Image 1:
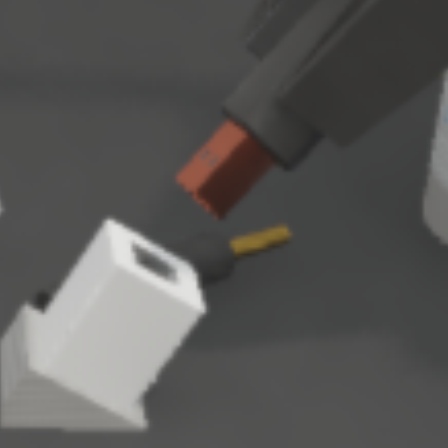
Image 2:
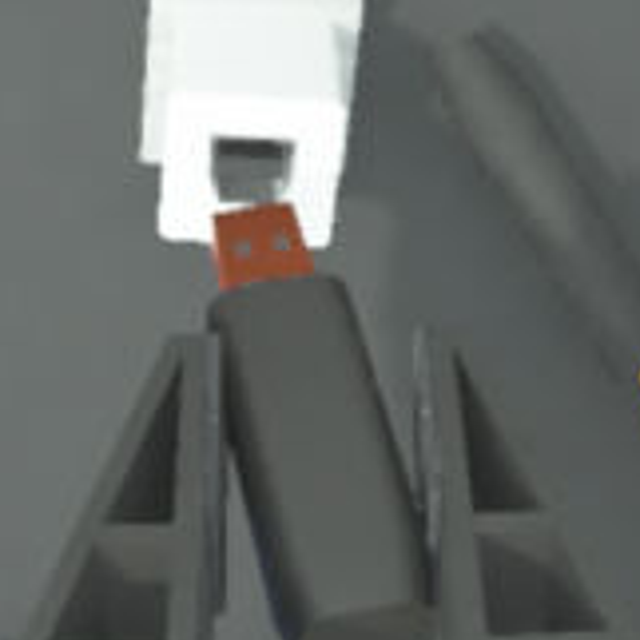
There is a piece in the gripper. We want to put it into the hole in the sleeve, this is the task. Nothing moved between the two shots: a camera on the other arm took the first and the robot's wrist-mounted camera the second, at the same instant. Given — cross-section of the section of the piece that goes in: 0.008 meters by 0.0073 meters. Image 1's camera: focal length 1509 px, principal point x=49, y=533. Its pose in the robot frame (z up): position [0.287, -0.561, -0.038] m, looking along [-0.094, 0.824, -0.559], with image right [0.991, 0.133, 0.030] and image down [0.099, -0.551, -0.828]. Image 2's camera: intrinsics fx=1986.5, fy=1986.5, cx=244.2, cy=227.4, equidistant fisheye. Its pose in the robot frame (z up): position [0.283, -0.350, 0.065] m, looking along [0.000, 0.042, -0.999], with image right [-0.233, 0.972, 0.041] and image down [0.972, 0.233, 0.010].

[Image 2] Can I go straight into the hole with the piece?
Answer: No. Tilt the piece's rear end 10.5° left and 13.3° closer to the camera, pivoting on its tip. Turn it 7.3° clockwise, as seen from its rear end. Then push it straight in.
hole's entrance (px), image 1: x=155, y=264
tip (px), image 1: x=198, y=201
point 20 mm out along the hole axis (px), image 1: x=229, y=158
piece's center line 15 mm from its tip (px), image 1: x=268, y=126
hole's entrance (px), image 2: x=250, y=171
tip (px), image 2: x=251, y=232
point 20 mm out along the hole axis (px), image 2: x=251, y=277
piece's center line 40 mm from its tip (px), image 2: x=345, y=566
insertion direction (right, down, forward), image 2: [0.00, -0.51, 0.86]
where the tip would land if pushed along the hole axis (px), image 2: x=251, y=170
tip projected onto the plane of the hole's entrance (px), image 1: x=154, y=264
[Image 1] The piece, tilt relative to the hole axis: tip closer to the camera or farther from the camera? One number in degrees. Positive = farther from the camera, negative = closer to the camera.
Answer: -15.0
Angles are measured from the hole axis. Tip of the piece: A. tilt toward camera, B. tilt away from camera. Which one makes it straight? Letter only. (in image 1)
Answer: B
